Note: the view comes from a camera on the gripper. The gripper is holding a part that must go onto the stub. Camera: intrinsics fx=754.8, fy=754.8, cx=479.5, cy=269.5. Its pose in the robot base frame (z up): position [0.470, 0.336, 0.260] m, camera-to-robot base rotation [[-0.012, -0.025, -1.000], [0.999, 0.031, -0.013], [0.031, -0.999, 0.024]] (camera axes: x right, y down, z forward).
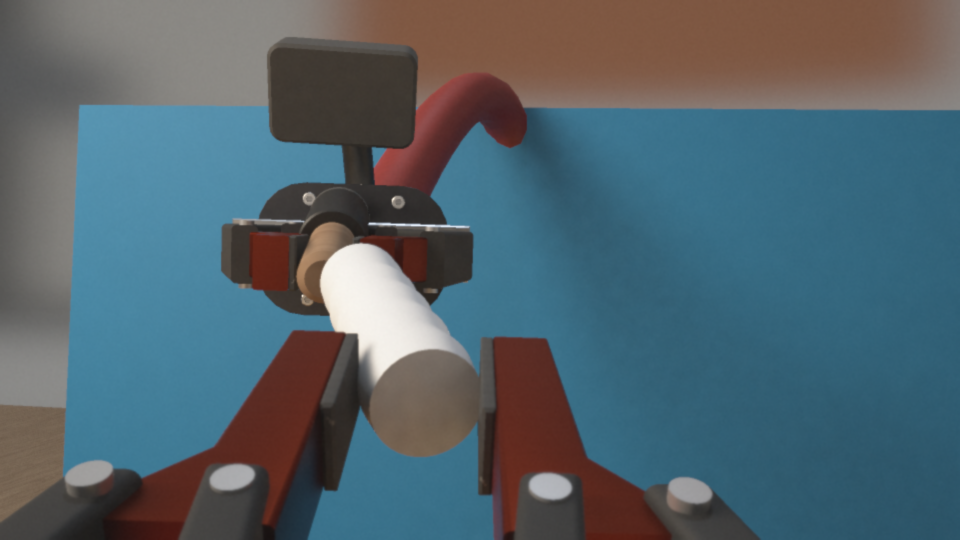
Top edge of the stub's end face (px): x=323, y=260
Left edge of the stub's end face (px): x=304, y=279
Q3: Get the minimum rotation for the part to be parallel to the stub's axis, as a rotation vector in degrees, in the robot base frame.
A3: [-2, 0, -9]
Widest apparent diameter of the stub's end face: 40 px
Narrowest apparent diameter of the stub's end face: 37 px
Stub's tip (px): x=324, y=279
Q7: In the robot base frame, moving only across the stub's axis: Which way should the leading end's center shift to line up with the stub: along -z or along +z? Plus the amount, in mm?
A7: -z, 1 mm
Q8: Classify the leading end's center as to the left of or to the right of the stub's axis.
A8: Right
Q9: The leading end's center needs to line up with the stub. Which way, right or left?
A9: Left
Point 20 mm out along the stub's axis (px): x=318, y=301
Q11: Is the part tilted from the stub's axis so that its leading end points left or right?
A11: Left
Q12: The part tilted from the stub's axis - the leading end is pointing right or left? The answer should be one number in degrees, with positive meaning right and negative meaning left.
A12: -9
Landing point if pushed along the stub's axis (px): x=360, y=277
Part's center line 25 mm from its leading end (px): x=376, y=311
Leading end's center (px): x=360, y=282
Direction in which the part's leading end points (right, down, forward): [-0.29, -0.24, 0.93]
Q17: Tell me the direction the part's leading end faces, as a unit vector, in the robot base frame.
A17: [-0.92, -0.31, 0.25]
